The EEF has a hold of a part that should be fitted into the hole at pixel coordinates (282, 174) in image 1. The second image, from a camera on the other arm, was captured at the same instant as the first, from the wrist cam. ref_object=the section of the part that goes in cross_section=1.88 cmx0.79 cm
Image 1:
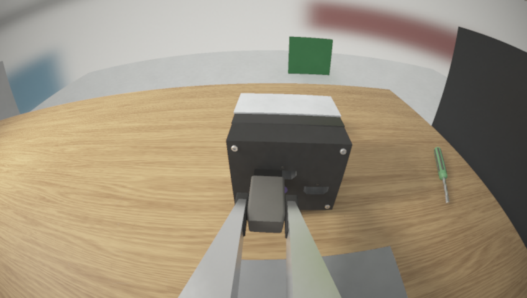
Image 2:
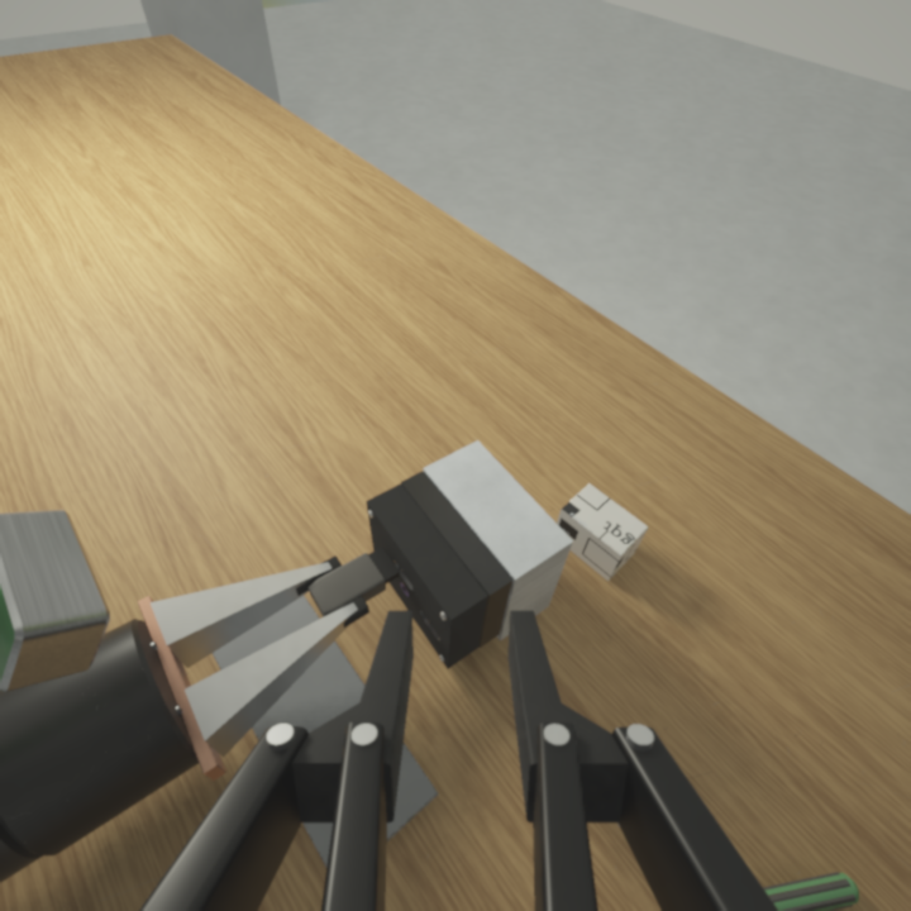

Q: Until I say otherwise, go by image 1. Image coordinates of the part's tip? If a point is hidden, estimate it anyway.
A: (268, 173)
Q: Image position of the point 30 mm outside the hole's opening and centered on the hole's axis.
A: (282, 208)
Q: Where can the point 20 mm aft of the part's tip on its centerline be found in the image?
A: (267, 194)
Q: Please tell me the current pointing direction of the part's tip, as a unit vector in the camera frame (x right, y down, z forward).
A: [0.05, -0.57, 0.82]
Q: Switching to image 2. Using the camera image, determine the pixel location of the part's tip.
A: (391, 562)
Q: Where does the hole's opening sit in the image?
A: (403, 576)
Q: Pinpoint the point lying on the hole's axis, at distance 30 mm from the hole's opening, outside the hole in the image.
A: (355, 605)
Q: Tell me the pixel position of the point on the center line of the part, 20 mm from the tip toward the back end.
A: (359, 580)
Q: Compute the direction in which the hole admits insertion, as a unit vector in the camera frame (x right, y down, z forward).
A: [0.81, -0.42, 0.41]
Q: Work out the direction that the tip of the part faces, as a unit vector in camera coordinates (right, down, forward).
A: [0.81, -0.41, 0.43]
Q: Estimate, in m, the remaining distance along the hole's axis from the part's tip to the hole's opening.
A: 0.002 m
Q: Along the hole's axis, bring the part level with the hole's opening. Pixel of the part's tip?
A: (393, 560)
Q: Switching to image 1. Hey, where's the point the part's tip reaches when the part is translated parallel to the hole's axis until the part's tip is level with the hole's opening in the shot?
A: (268, 171)
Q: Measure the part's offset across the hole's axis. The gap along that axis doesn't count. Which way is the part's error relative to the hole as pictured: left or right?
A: Left
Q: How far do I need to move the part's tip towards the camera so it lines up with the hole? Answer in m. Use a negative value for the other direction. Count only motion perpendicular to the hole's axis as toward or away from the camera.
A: -0.003
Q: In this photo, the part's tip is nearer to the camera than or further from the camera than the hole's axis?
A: Nearer
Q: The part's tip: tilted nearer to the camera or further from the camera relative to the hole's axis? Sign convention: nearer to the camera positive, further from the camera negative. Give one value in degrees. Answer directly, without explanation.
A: -1
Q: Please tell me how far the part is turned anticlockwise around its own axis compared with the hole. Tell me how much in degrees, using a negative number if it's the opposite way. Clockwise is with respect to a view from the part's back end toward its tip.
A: -1
